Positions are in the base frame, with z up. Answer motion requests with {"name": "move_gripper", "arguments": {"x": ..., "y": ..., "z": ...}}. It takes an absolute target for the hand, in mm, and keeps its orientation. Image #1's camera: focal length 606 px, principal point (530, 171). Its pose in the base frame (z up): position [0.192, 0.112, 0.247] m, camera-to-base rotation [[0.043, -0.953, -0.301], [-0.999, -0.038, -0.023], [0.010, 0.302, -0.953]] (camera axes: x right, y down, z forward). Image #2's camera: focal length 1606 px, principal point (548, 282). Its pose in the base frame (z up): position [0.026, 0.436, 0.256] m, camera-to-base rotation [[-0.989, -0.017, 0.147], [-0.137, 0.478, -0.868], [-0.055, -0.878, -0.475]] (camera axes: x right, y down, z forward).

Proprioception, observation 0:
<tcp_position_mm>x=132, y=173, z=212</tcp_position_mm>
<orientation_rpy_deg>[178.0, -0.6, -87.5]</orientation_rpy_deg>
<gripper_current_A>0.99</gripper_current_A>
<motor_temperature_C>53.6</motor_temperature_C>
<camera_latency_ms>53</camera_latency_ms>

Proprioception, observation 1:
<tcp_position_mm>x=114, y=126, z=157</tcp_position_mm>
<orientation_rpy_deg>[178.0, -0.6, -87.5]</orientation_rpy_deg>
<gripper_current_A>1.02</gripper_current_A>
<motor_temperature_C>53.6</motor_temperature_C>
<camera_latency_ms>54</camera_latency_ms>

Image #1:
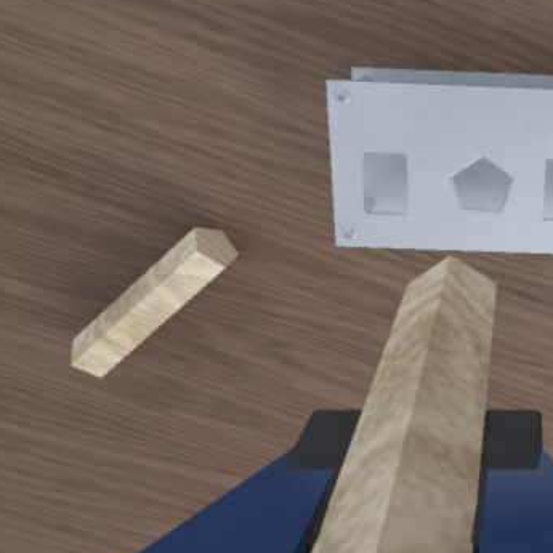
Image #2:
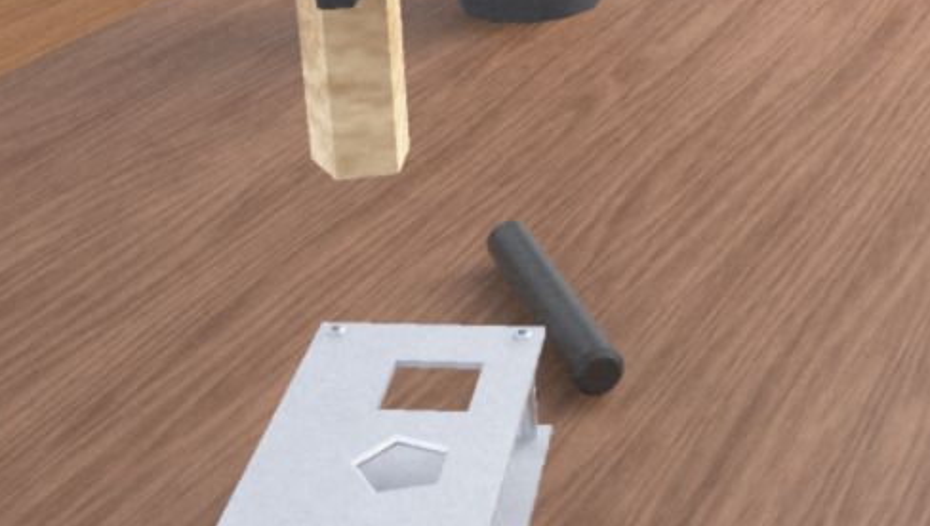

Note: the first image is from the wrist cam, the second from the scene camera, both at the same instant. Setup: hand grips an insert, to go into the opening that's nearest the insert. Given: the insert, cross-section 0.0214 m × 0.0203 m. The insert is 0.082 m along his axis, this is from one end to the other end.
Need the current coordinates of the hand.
x=114, y=126, z=157

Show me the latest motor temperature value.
53.6 C

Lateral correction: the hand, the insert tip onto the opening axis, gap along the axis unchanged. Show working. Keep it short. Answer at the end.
Now at x=114, y=126, z=157
Move by x=0, y=-2, z=0
x: 114 + 0 = 114
y: 126 - 2 = 124
z: 157 + 0 = 157
Answer: {"name": "move_gripper", "arguments": {"x": 114, "y": 124, "z": 157}}

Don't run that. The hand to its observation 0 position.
{"name": "move_gripper", "arguments": {"x": 132, "y": 173, "z": 212}}

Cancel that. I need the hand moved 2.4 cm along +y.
{"name": "move_gripper", "arguments": {"x": 114, "y": 150, "z": 157}}
